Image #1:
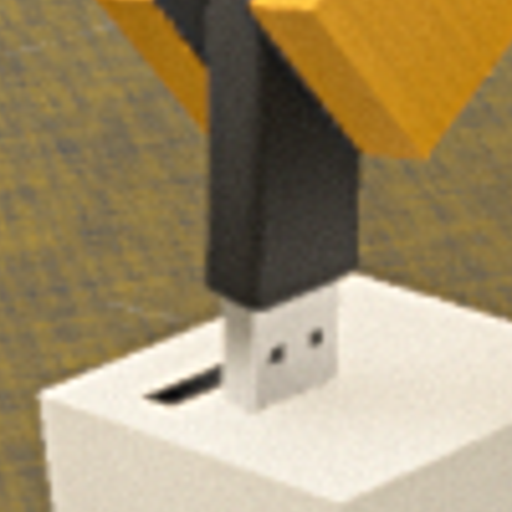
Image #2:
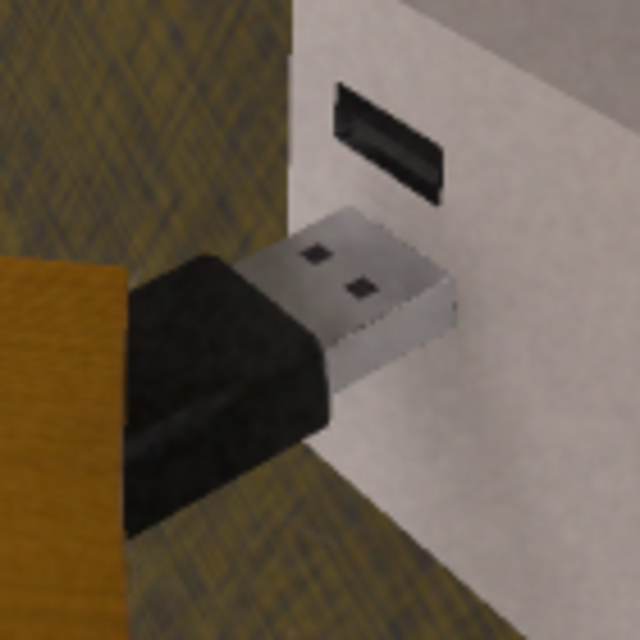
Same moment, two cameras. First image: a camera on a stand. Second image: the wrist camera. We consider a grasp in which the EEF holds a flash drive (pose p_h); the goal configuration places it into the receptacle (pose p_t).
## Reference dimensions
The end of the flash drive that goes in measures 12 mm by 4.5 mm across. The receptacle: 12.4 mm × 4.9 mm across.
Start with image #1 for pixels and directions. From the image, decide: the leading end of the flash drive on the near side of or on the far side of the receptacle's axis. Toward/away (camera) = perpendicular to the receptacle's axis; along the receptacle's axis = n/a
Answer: Near side
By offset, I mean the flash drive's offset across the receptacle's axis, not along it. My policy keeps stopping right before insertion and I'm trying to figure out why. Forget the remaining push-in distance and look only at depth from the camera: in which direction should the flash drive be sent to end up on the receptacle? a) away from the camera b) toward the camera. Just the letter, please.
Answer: a
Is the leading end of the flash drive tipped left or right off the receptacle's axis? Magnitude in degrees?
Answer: 5° left
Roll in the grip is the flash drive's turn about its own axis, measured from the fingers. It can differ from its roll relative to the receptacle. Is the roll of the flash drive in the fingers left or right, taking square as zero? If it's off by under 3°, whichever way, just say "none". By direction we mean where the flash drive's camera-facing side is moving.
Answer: none
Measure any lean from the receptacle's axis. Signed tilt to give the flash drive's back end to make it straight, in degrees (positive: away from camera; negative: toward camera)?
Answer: +6°
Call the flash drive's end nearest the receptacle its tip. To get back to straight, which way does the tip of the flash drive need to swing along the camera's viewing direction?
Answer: Toward the camera
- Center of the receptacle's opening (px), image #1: (201, 383)
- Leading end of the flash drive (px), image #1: (279, 388)
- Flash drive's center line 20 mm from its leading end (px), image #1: (283, 207)
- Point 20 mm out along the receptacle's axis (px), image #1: (182, 195)
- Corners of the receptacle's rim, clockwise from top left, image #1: (139, 397), (230, 358), (263, 369), (172, 408)
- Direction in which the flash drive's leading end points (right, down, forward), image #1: [-0.06, 0.82, 0.57]
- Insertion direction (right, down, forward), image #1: [0.05, 0.87, 0.48]
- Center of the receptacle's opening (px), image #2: (386, 142)
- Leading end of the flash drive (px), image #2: (404, 262)
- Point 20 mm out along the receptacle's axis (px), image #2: (151, 223)
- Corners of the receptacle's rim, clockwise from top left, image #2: (335, 79), (444, 148), (441, 209), (333, 138)
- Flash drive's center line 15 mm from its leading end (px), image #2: (234, 353)
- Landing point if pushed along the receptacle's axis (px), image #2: (408, 260)
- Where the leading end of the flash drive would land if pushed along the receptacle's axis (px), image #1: (280, 392)
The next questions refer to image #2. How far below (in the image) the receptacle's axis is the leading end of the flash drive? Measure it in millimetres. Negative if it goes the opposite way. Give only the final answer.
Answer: 8.5
